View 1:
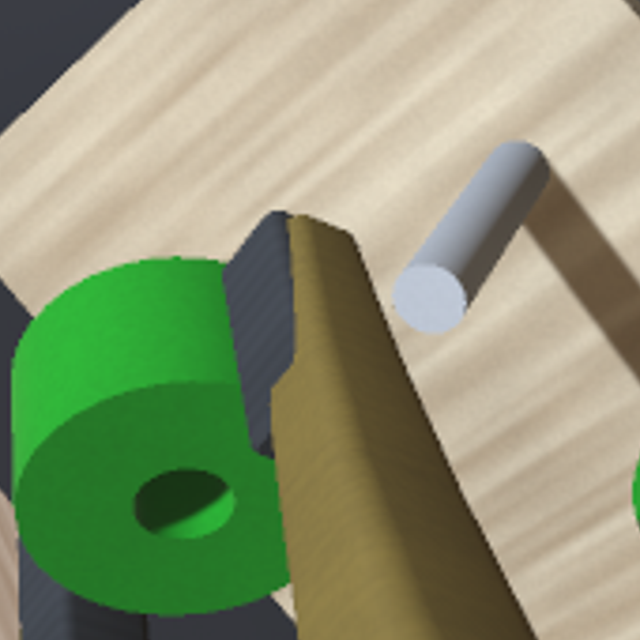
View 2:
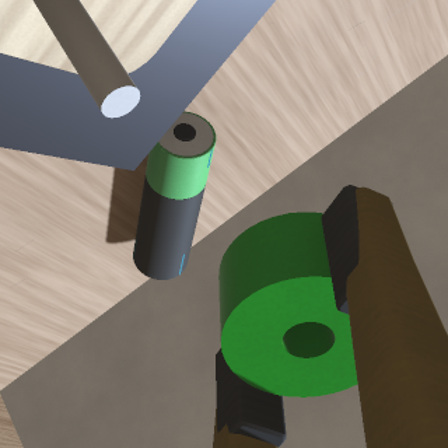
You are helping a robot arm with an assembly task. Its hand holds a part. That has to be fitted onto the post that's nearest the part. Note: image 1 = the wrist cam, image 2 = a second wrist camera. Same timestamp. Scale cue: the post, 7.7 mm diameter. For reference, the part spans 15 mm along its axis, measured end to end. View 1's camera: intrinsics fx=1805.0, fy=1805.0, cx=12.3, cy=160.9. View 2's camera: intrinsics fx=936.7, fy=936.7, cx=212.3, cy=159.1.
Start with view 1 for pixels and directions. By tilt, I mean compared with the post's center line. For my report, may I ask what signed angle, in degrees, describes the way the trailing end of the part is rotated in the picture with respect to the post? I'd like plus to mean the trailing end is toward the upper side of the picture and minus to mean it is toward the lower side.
-17°

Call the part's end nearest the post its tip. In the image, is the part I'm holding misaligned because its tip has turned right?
No

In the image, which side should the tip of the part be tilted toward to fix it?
Right

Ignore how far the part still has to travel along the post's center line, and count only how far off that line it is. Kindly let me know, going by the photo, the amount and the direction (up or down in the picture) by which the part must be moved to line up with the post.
Down, 7.3 mm

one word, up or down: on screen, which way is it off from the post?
up

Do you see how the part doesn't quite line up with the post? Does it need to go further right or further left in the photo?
It needs to go further right.

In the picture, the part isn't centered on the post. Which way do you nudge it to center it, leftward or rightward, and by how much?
Rightward, 12.4 mm

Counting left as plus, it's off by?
12.4 mm
